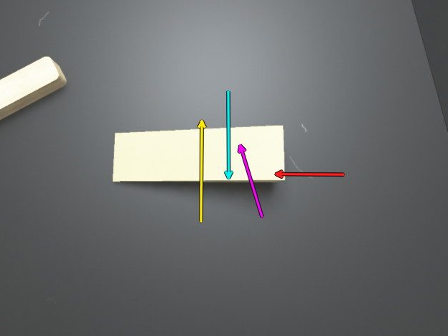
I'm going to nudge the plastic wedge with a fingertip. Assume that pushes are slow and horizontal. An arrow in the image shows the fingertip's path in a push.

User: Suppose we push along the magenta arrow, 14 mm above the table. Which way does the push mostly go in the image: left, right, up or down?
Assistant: up

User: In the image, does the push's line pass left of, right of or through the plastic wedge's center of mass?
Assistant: Right of it

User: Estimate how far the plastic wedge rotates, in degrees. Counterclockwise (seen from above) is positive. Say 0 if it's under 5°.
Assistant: 26
